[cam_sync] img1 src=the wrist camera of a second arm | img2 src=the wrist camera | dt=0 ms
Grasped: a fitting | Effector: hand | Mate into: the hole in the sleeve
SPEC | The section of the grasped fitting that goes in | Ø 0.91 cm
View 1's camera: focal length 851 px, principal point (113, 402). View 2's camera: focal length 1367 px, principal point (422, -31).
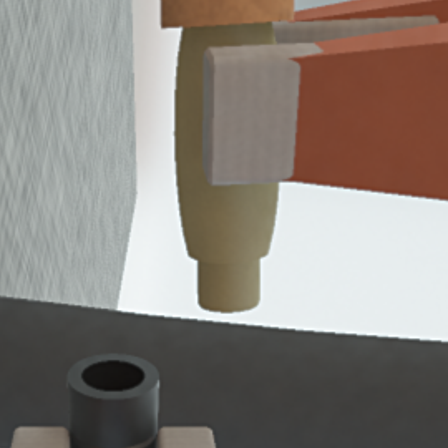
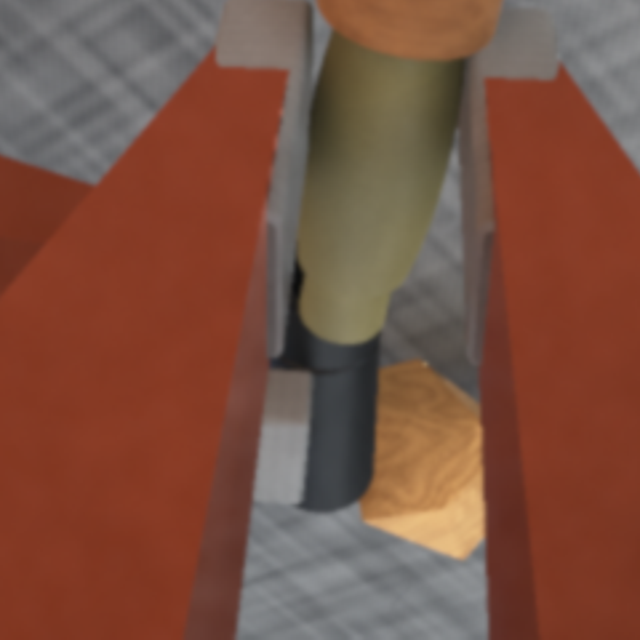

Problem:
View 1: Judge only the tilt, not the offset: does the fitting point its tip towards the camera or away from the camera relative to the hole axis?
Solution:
Towards
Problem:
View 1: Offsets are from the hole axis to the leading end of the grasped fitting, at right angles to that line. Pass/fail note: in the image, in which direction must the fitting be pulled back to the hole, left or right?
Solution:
Left
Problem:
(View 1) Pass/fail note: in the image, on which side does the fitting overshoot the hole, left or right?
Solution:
Right
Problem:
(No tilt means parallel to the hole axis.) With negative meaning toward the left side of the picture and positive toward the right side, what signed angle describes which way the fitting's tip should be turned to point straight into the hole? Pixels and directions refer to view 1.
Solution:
-4°
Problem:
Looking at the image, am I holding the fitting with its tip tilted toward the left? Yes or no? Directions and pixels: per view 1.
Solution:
No
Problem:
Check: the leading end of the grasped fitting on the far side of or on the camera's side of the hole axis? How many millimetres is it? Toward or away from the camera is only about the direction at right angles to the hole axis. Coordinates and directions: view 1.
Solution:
Far side, 3.8 mm
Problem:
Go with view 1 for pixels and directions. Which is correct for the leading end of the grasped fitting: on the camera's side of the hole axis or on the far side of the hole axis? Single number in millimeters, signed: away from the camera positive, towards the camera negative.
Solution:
3.8
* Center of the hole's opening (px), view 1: (113, 375)
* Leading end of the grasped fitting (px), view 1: (228, 304)
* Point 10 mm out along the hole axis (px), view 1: (113, 315)
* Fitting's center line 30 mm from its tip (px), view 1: (227, 85)
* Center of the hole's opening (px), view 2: (325, 274)
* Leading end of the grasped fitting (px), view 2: (341, 314)
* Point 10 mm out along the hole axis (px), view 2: (326, 211)
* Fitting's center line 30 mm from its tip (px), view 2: (392, 77)
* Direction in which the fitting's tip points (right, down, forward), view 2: [-0.19, 0.87, 0.45]
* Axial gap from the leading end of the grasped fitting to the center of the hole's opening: 10.5 mm
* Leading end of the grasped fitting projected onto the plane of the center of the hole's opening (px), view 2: (339, 384)
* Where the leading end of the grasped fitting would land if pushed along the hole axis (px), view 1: (223, 367)
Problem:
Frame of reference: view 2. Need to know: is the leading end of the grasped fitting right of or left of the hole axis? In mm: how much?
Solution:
Right, 1.8 mm
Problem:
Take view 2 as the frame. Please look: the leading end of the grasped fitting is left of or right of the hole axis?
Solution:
Right
